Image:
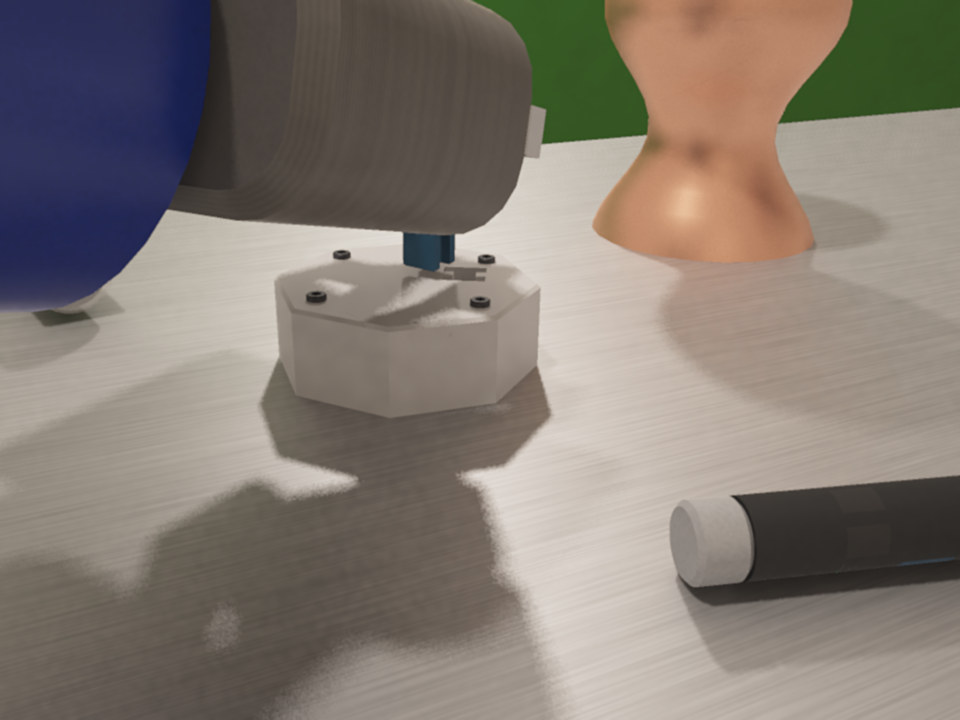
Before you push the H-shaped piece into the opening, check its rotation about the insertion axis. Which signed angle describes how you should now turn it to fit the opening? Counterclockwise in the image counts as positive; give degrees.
+28°

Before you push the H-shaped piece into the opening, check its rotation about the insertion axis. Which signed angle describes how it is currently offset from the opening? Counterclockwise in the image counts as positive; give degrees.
-28°

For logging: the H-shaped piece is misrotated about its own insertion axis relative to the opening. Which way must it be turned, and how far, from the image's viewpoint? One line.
counterclockwise 28 degrees

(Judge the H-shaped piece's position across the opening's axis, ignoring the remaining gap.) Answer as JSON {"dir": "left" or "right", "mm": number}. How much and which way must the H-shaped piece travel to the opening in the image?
{"dir": "right", "mm": 8.7}
